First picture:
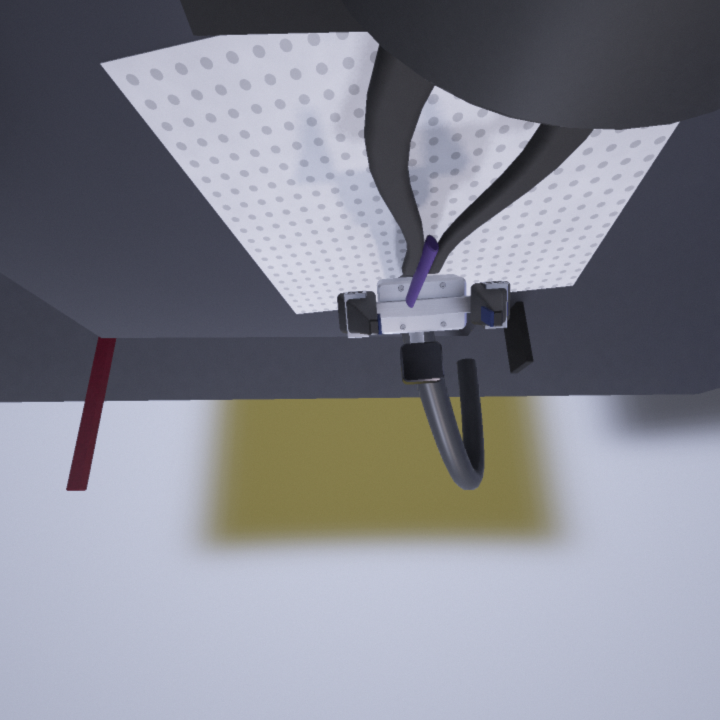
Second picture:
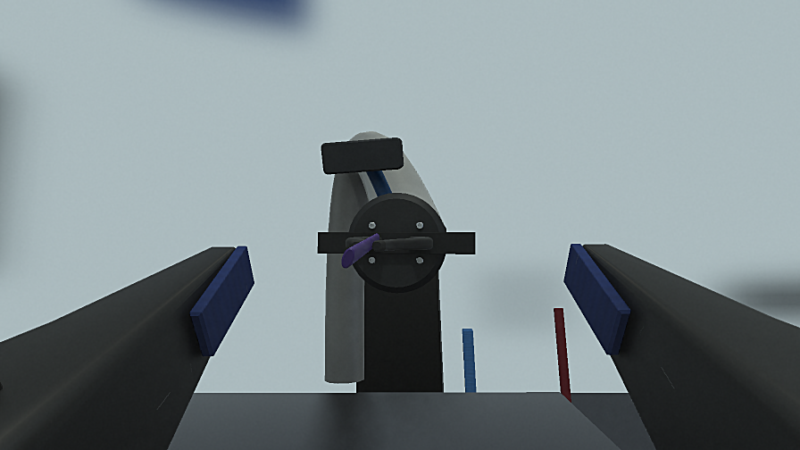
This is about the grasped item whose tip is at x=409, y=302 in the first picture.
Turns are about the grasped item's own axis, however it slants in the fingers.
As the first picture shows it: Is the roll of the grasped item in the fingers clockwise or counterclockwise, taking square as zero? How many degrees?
Counterclockwise, 20.7°
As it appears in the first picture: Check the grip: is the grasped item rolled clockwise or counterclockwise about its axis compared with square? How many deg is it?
Counterclockwise, 20.7°
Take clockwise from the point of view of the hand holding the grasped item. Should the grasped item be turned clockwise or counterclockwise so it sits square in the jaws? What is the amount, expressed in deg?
Clockwise, 20.7°
